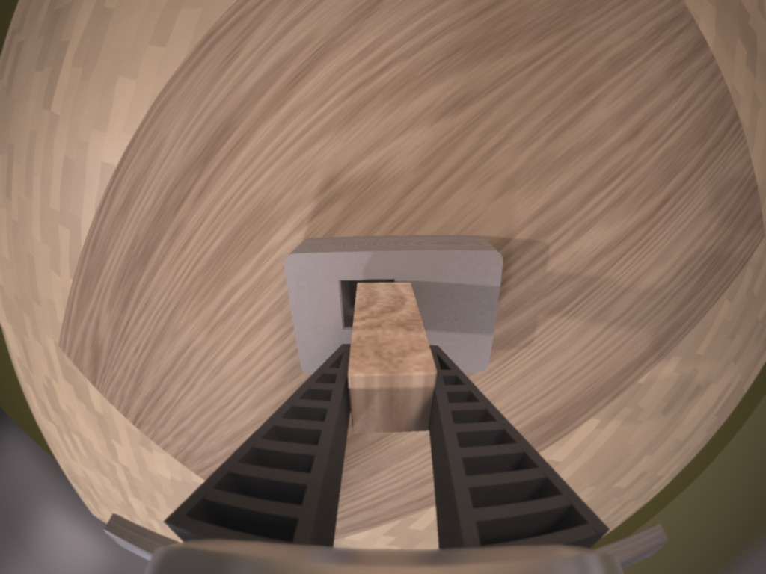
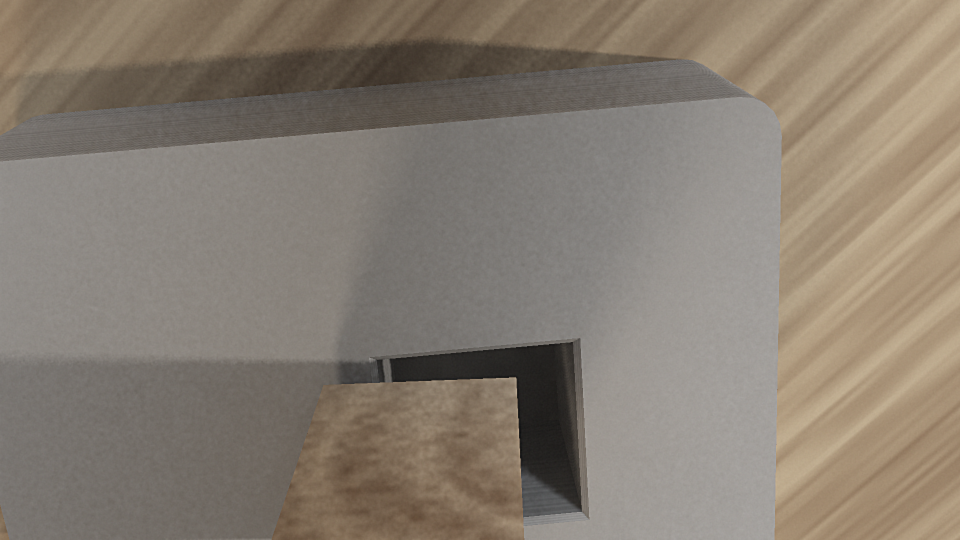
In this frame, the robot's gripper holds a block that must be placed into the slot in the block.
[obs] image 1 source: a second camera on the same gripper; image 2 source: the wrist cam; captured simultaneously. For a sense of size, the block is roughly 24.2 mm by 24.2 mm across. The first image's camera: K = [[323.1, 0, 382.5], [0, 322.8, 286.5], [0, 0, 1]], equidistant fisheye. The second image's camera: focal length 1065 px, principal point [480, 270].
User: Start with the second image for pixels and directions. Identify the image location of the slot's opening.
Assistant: [482, 441]

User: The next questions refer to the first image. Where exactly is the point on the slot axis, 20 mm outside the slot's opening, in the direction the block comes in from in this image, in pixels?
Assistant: [365, 325]

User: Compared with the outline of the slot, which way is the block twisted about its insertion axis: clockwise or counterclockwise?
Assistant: It's twisted clockwise.

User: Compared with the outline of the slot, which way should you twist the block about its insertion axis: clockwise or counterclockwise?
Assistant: Twist it counterclockwise.

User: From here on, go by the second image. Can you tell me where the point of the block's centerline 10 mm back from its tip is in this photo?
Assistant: [421, 506]

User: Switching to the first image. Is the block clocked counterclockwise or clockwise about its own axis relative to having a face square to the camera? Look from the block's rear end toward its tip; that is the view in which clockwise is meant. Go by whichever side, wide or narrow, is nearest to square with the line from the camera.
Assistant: Clockwise

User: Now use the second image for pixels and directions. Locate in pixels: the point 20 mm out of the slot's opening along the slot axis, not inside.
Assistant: [491, 526]

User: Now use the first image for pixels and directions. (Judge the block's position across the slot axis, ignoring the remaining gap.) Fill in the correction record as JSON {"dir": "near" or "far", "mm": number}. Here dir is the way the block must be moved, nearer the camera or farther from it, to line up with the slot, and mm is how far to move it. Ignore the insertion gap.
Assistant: {"dir": "far", "mm": 1.8}

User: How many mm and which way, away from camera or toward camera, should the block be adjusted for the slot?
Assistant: 1.8 mm away from the camera.

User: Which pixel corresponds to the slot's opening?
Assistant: [368, 305]

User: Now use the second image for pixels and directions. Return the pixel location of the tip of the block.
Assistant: [426, 464]

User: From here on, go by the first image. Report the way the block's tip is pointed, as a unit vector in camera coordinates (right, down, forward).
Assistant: [-0.03, -0.38, 0.92]

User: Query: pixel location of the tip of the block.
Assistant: [383, 306]

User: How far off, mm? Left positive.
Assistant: -7.4 mm

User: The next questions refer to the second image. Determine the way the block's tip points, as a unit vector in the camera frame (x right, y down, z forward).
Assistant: [0.01, -0.34, 0.94]

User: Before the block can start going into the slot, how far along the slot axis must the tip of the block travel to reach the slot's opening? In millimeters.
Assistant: 3.0 mm

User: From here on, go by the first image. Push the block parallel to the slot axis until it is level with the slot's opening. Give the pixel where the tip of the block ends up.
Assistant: [384, 303]

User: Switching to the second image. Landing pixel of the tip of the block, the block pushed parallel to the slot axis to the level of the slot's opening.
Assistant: [426, 452]

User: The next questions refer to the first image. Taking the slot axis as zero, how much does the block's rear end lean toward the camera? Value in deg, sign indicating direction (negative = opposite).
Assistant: 0

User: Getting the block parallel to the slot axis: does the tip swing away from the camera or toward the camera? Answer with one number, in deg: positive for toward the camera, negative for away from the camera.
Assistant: 0

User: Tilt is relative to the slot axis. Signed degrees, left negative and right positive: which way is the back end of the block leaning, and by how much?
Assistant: +3°
